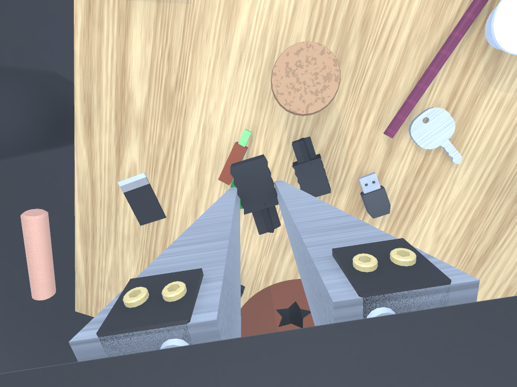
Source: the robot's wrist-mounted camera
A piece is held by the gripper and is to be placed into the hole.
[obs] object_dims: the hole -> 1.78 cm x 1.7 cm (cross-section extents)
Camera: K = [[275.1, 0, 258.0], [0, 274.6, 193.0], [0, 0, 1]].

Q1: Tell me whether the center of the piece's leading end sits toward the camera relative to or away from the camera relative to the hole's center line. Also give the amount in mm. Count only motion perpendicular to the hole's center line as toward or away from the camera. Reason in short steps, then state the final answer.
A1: Tip at [268, 229], hole at [292, 315]
Gap along the axis ≈ 25.3 mm
Pushed straight in, it lands at [275, 266]
Its miss has a component of 50.2 px away from the camera
Scale that way ≈ 1.19 px/mm
Offset = 50.2 / 1.19 = 42.2 mm
So: away, 42.2 mm
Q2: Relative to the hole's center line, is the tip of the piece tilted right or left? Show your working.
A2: Tip at [268, 229]
30 mm back along its center line: [253, 181]
If it were straight, that would be at [259, 180]
The difference has a component of 5.9 px left
At about 1.8 px/mm, that's 5.9 / 1.8 = 3.3 mm
Its rear end leans asin(3.3 / 30) = 6° that way, so its tip points right
So: right
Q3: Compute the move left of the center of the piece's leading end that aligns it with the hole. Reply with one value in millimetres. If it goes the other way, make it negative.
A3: -4.3
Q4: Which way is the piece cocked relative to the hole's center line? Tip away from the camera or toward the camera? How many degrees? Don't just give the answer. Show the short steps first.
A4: Tip at [268, 229]
30 mm back along its center line: [253, 181]
If it were straight, that would be at [259, 180]
The difference has a component of 0.8 px away from the camera
At about 0.48 px/mm, that's 0.8 / 0.48 = 1.7 mm
Its rear end leans asin(1.7 / 30) = 3° that way, so its tip points toward the camera
So: toward, 3°
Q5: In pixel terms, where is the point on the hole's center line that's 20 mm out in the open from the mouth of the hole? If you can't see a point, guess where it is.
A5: [286, 279]
